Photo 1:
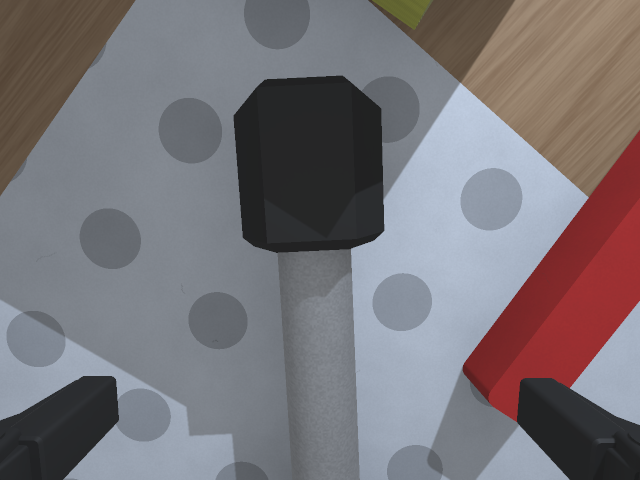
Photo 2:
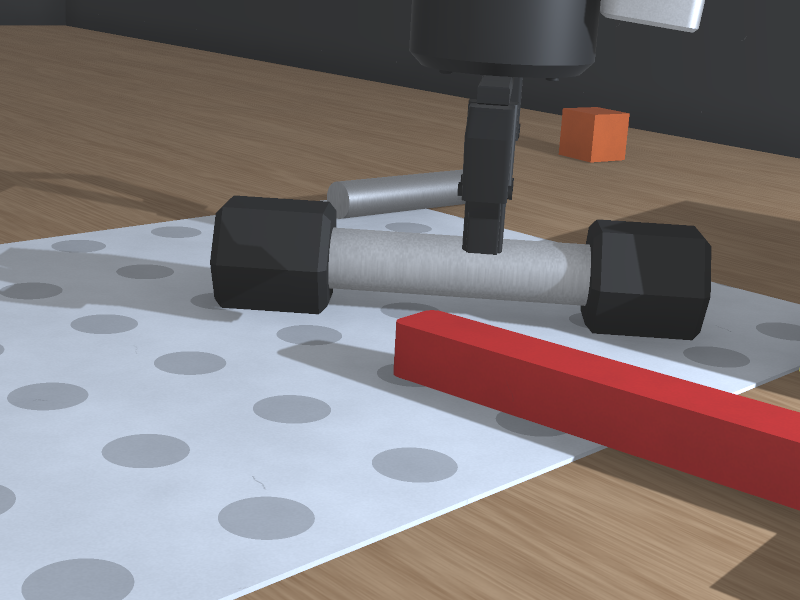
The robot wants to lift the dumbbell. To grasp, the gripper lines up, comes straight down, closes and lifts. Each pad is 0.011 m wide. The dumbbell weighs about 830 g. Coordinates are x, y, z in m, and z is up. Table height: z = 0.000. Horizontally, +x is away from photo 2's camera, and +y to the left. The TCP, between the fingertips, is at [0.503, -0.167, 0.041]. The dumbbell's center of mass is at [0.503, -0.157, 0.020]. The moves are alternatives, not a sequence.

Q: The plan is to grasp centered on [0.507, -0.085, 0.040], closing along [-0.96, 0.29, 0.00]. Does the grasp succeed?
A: No.

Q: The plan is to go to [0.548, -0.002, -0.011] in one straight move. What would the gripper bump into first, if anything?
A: The table
